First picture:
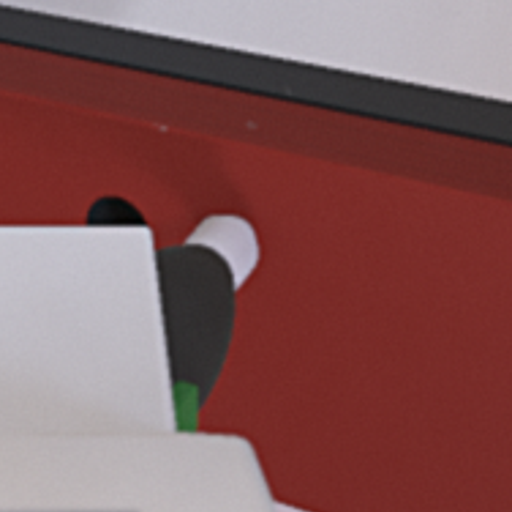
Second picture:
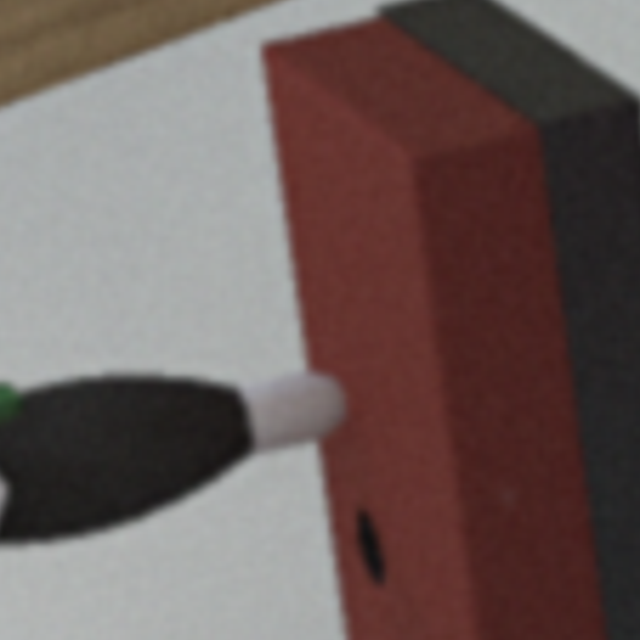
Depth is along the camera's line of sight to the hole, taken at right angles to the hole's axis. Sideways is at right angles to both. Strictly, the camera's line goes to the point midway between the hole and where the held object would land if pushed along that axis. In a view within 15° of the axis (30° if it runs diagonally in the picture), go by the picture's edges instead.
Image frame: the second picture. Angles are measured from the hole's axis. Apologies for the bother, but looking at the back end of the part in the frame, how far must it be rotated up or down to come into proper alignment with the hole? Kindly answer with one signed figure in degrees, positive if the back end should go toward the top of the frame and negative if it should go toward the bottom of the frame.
-2°
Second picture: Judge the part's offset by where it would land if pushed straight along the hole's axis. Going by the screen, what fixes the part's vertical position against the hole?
Bring it lower
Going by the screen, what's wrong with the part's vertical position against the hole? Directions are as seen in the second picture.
It's high
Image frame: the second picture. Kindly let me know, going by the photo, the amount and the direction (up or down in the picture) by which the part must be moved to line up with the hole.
Down, 13.2 mm
